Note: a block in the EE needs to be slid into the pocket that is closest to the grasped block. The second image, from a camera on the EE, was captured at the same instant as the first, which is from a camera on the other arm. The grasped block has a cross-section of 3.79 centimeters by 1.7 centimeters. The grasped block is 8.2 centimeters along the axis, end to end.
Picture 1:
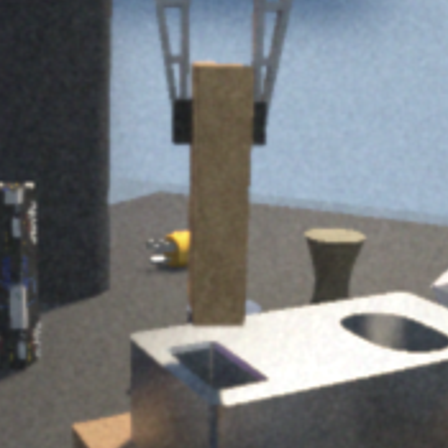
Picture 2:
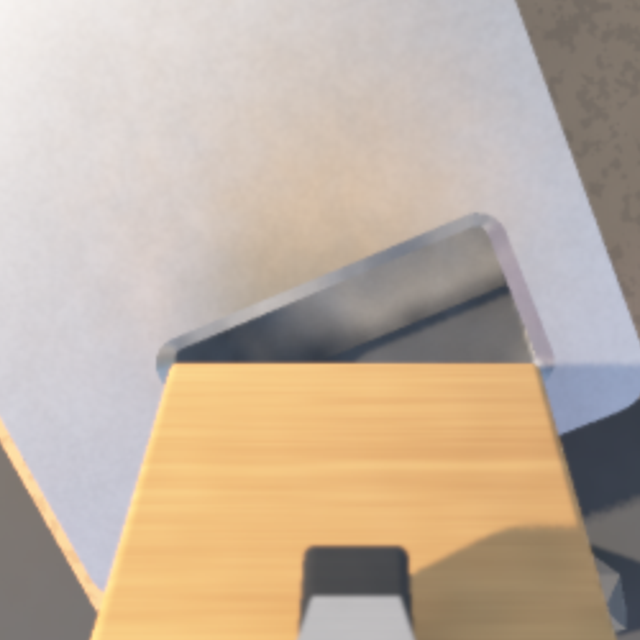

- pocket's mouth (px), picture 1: (216, 363)
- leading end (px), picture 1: (214, 309)
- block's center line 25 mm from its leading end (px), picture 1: (216, 239)
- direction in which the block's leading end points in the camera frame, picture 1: [-0.03, 0.96, 0.28]
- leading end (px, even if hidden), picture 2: (355, 439)
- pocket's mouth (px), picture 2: (354, 363)
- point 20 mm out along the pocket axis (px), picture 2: (354, 428)
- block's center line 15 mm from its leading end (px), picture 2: (355, 497)
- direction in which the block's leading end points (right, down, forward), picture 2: [0.00, -0.47, 0.88]
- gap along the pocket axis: 20 mm
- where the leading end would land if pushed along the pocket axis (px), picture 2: (355, 372)
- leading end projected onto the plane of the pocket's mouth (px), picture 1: (212, 363)
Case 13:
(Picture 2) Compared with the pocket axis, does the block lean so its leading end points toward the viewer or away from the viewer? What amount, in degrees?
0°
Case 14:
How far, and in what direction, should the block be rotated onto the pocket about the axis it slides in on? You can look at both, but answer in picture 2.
23 degrees counterclockwise
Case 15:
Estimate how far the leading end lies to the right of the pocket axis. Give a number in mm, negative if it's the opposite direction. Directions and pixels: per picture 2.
0
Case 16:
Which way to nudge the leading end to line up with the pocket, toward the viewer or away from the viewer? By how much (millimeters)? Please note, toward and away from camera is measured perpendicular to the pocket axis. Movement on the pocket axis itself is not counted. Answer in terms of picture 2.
1 mm toward
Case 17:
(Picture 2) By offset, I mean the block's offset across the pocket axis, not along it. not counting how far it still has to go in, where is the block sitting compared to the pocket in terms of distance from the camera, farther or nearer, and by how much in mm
farther, 1 mm
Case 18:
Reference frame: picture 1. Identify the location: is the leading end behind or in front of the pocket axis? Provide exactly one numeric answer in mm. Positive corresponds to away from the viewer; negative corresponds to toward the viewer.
0
